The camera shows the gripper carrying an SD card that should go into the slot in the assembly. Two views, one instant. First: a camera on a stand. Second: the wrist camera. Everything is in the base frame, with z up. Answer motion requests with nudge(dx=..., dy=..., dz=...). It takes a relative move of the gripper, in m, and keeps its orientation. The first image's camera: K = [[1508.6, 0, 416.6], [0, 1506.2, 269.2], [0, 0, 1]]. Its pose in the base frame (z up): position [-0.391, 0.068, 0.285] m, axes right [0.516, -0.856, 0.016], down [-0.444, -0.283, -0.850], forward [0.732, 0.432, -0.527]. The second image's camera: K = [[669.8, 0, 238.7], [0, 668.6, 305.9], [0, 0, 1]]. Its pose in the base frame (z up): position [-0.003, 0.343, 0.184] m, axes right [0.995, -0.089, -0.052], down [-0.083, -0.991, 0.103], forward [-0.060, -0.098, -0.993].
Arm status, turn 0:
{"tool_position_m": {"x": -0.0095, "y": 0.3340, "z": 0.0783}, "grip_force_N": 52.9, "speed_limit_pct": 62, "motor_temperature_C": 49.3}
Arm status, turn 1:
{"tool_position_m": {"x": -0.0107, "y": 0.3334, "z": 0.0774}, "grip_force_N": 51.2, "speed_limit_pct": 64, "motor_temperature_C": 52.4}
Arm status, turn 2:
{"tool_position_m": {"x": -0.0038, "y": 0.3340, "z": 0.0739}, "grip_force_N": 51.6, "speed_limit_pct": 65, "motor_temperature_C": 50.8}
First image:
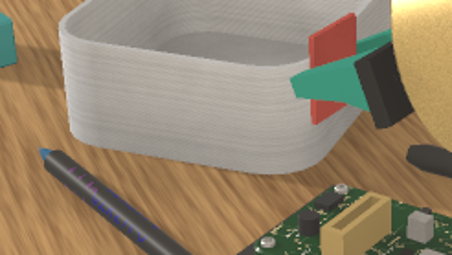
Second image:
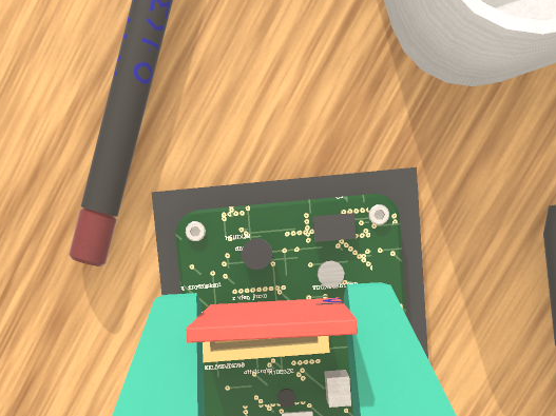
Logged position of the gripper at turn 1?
{"x": -0.0107, "y": 0.3334, "z": 0.0774}
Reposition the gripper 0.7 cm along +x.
nudge(dx=0.0070, dy=0.0000, dz=0.0000)
